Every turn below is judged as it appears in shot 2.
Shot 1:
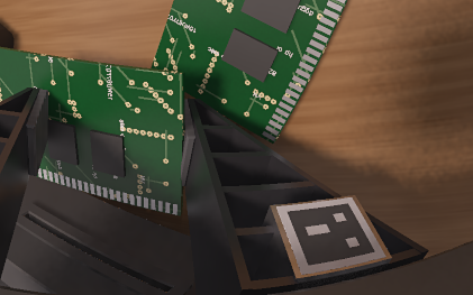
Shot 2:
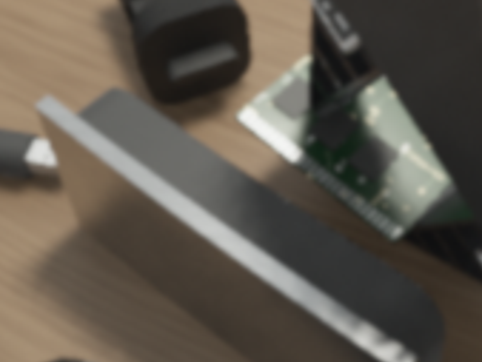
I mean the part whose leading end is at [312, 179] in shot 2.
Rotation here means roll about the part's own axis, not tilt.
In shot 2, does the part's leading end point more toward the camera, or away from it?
Toward
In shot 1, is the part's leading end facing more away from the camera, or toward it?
Away
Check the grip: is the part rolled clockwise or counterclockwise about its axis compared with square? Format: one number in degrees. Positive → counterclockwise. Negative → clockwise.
26
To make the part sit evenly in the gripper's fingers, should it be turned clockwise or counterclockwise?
Clockwise
